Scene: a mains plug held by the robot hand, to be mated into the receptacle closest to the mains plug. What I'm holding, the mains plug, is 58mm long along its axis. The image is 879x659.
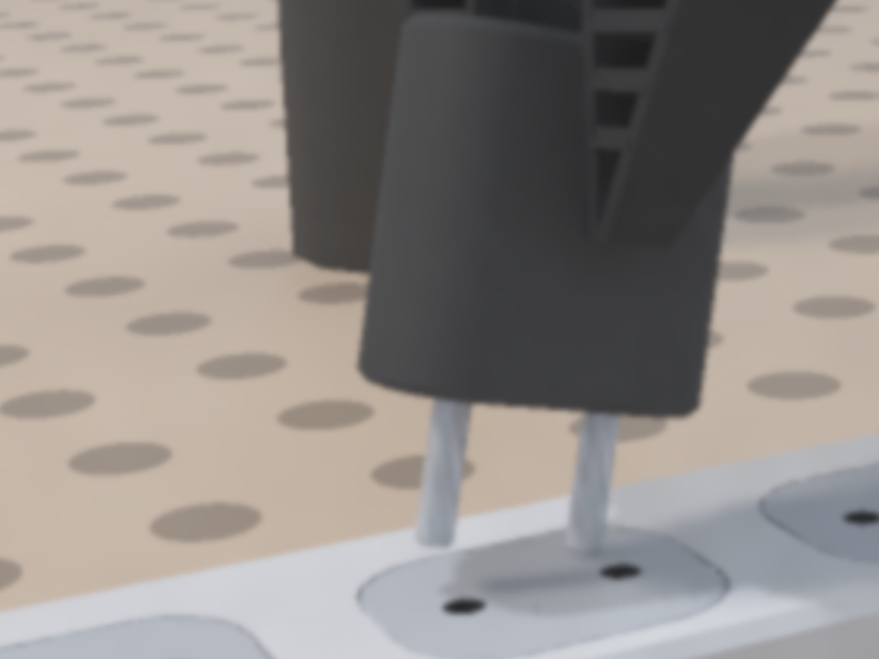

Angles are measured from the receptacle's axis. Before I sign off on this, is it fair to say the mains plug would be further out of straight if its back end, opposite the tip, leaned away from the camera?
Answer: Yes
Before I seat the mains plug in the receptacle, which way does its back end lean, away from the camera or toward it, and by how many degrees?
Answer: Away from the camera, by 12 degrees.
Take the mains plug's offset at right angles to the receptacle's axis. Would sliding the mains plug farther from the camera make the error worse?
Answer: Yes
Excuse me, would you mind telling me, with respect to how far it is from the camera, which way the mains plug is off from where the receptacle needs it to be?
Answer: Too far from the camera
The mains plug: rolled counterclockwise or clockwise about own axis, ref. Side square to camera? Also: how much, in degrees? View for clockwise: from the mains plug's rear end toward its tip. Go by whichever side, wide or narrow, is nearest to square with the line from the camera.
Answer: 28° counterclockwise
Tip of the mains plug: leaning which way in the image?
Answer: Left
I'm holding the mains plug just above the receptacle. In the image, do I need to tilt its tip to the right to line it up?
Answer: Yes
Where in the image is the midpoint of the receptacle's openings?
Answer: (543, 588)
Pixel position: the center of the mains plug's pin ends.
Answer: (509, 548)
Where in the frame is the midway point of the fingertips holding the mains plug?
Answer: (563, 233)
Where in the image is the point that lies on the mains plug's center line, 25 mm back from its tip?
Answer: (539, 329)
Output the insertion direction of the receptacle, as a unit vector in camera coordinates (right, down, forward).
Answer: [0.02, 0.97, 0.23]
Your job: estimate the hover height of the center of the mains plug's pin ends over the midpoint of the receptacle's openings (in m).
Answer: 0.0030
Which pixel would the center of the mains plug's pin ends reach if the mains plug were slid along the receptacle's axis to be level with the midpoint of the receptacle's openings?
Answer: (510, 572)
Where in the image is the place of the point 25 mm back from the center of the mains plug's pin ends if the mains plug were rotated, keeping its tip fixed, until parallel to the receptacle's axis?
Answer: (499, 335)
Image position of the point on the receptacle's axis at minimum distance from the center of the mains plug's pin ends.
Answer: (542, 563)
